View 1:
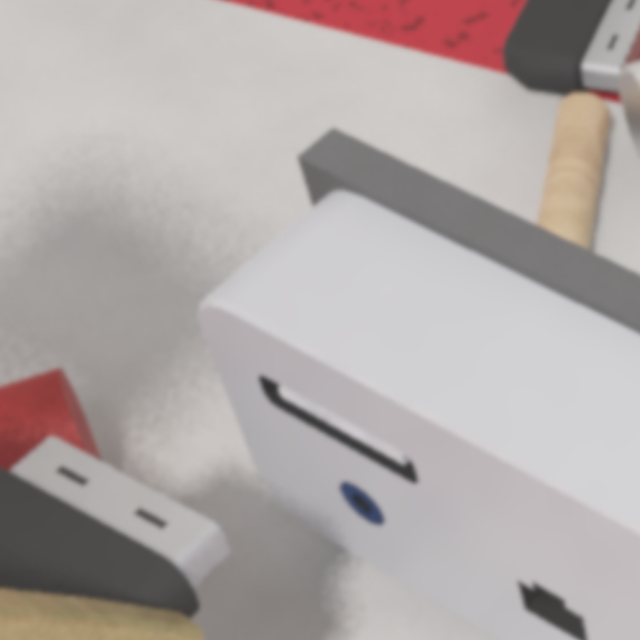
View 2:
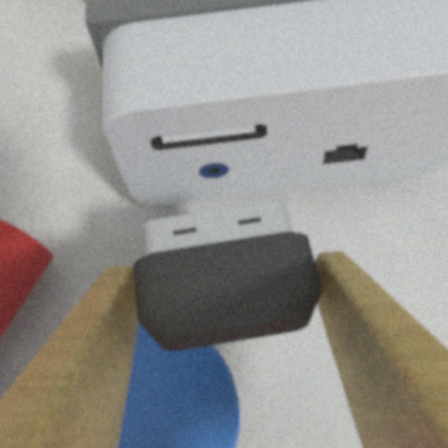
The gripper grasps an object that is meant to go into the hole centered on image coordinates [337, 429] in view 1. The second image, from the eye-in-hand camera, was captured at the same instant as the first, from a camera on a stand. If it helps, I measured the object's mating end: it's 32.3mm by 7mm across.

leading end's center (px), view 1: (139, 494)
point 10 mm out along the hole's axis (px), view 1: (292, 470)
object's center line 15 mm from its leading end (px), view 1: (60, 565)
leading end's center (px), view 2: (215, 217)
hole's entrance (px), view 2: (208, 137)
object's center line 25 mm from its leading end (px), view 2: (233, 323)
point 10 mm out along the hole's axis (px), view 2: (212, 168)
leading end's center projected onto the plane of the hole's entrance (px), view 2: (202, 95)
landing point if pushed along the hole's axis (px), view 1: (308, 342)
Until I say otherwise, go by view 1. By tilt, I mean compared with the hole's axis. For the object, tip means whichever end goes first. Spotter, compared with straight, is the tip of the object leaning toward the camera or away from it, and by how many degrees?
Away from the camera, 5°
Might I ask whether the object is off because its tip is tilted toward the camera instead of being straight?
No
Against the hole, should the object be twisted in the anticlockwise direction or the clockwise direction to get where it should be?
anticlockwise
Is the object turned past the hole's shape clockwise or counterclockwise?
clockwise
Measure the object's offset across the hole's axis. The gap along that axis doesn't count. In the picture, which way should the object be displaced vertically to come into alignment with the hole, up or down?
Down
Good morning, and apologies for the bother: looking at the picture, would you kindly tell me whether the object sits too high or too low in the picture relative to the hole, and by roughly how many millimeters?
Too high, by 12.3 mm
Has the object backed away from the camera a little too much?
No
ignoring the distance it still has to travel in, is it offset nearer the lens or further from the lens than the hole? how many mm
nearer the lens, 15.3 mm
